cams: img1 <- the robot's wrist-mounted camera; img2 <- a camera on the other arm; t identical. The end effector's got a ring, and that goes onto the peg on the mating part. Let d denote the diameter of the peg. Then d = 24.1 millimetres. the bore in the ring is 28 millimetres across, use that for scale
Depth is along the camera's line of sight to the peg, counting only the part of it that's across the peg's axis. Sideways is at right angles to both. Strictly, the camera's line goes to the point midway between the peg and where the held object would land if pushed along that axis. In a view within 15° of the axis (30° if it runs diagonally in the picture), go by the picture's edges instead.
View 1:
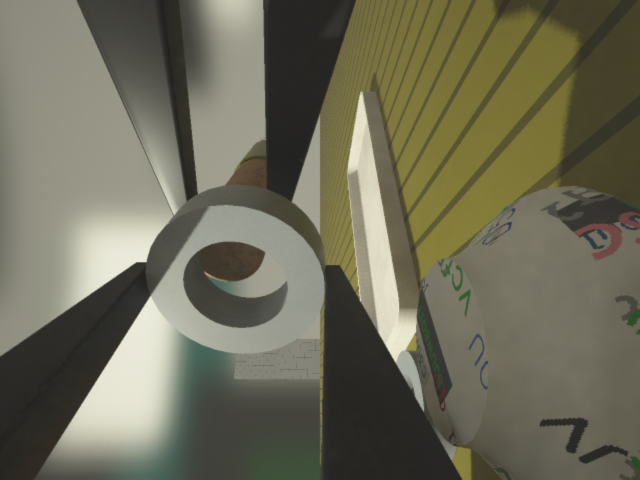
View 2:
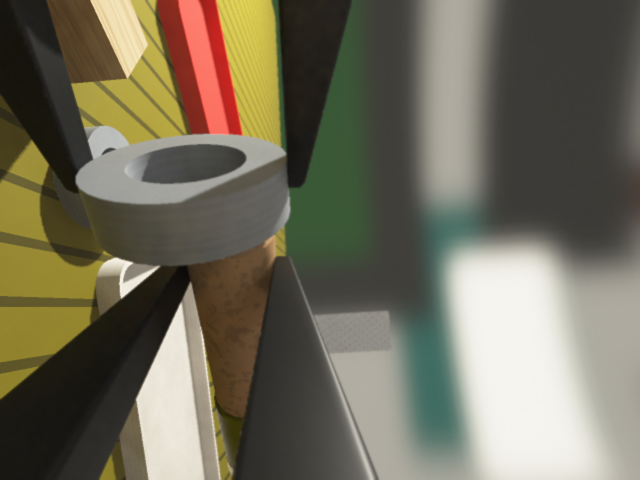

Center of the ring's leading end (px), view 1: (245, 259)
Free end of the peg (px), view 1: (224, 252)
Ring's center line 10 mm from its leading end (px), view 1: (239, 278)
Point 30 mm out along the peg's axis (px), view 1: (193, 311)
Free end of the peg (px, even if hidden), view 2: (228, 227)
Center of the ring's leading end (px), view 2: (197, 214)
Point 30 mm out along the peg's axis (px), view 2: (212, 111)
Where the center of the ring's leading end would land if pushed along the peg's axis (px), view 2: (200, 227)
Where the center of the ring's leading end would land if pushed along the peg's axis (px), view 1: (248, 253)
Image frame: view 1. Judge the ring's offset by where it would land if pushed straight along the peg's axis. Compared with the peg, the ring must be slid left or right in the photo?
Left
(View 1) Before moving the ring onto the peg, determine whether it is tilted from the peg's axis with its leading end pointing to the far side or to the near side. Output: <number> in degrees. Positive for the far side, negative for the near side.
-1
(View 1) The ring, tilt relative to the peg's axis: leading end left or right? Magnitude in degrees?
Left, 1°
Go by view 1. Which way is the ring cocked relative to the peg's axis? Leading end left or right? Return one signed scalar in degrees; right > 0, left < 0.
-1
